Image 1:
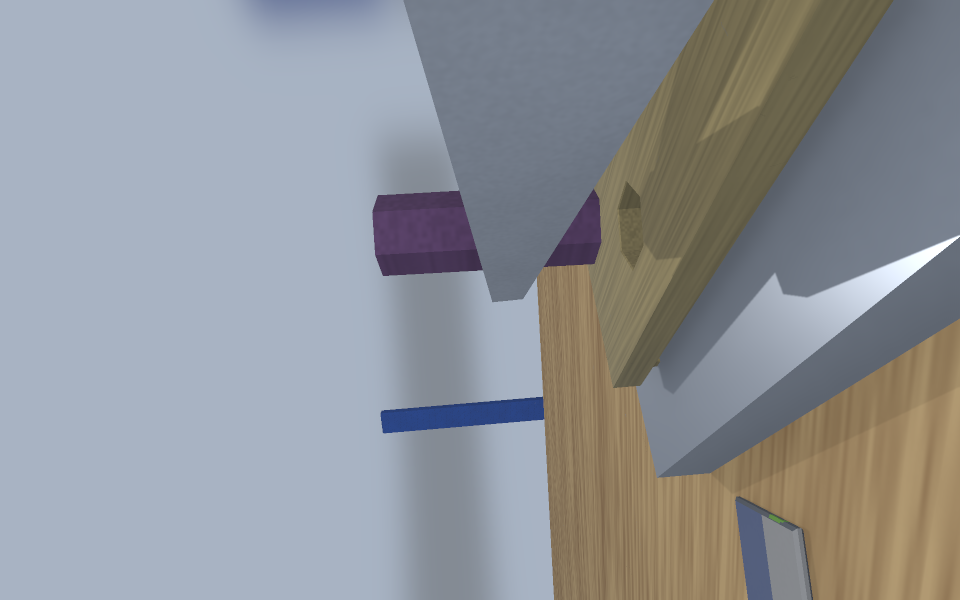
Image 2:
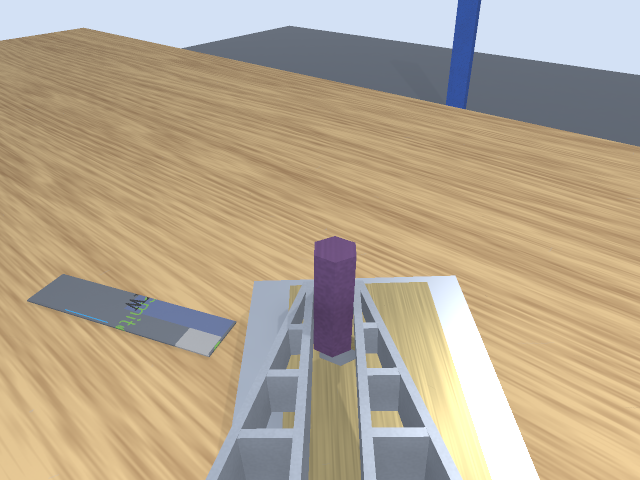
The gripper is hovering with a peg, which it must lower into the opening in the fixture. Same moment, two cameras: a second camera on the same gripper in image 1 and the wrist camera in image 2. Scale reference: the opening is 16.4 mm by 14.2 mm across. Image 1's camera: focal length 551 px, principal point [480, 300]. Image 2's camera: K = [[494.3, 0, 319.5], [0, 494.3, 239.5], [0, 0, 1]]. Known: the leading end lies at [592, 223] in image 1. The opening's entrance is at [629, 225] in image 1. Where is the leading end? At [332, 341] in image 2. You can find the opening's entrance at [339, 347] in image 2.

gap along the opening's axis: 8.2 mm
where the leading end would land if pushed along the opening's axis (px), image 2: [332, 359]
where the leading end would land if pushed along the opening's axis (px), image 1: [639, 220]
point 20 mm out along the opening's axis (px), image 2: [339, 303]
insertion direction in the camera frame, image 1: [1.00, -0.08, 0.02]

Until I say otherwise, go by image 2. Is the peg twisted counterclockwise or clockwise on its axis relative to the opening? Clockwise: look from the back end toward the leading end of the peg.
clockwise

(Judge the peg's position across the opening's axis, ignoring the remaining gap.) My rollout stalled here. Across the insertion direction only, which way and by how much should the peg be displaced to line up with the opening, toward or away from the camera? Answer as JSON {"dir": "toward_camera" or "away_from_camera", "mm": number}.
{"dir": "away_from_camera", "mm": 5.4}

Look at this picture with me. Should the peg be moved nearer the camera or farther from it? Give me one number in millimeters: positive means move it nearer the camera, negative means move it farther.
-5.4 mm

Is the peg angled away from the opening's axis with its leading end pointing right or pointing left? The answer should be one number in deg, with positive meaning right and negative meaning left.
-2

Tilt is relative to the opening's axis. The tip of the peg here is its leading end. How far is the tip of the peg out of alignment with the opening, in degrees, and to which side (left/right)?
2 degrees, left
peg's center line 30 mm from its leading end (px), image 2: [334, 268]

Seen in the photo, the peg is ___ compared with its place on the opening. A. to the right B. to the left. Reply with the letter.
B

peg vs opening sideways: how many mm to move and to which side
2.5 mm, right
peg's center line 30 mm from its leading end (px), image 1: [421, 233]
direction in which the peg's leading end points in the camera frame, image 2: [-0.01, 0.84, 0.54]
